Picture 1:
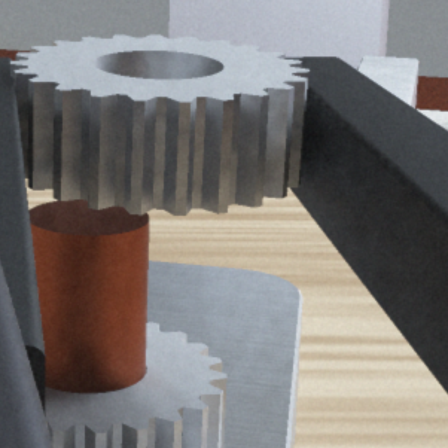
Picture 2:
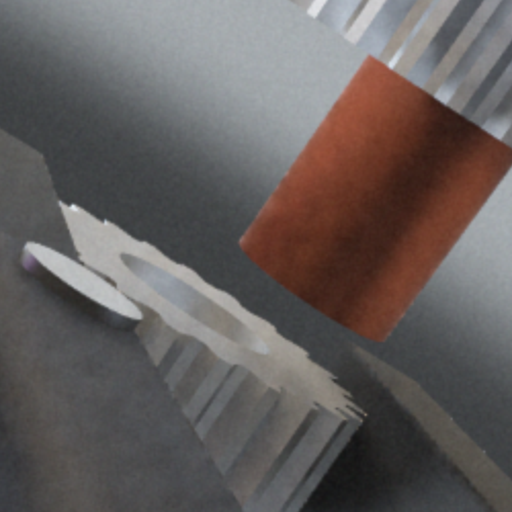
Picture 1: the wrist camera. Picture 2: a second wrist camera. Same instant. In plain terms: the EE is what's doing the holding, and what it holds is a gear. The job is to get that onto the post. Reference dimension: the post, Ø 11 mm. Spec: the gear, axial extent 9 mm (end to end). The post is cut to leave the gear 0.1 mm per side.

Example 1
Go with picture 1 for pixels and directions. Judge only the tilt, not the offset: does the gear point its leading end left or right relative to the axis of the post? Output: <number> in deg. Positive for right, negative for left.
0

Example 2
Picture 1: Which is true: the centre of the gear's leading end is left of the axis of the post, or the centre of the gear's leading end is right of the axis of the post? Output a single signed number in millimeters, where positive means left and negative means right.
-5.8

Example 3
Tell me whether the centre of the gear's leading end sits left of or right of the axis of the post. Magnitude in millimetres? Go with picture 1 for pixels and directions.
Right, 5.8 mm

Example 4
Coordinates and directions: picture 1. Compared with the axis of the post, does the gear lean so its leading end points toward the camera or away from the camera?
Away

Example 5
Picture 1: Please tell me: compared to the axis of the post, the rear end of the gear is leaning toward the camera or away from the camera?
Toward

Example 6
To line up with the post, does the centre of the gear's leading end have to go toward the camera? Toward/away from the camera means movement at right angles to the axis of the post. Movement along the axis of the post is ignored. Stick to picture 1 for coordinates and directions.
Yes

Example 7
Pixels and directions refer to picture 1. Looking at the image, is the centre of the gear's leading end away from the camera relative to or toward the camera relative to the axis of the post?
Away
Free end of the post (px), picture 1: (87, 216)
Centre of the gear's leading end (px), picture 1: (154, 165)
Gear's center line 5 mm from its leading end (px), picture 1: (156, 111)
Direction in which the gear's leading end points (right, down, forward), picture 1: [-0.01, 0.97, 0.25]
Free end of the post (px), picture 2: (311, 290)
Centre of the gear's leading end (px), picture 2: (194, 302)
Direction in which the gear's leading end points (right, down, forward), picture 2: [0.53, -0.83, -0.20]
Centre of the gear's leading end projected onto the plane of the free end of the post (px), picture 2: (235, 243)
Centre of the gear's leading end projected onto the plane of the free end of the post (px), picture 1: (153, 215)

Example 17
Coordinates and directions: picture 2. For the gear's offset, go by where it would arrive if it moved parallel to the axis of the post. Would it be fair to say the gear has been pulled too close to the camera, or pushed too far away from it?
pulled

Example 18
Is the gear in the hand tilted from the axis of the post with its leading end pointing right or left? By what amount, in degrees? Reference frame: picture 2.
Left, 1°

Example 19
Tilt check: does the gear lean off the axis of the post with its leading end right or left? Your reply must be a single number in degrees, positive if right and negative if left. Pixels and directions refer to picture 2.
-1
